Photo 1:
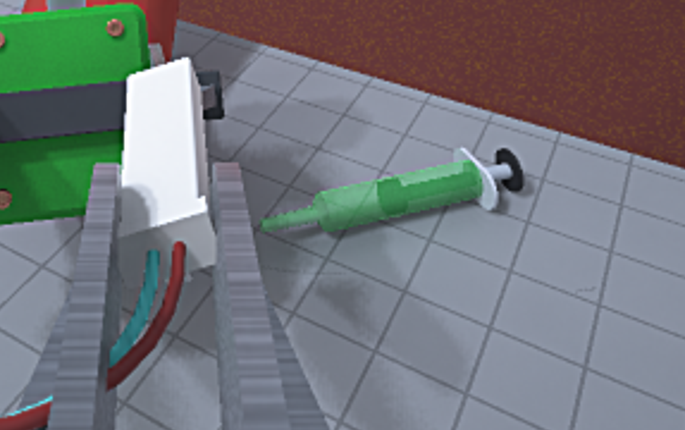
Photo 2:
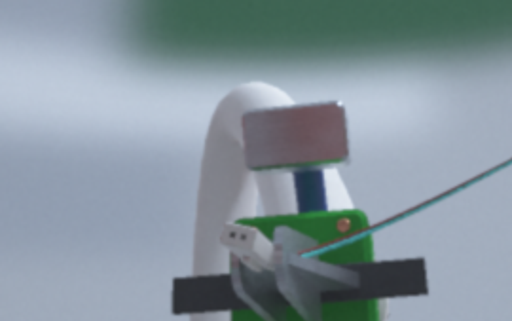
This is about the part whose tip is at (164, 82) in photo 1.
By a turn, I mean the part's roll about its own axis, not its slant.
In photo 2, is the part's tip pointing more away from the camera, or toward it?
toward
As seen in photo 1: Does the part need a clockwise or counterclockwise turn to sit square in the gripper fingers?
clockwise
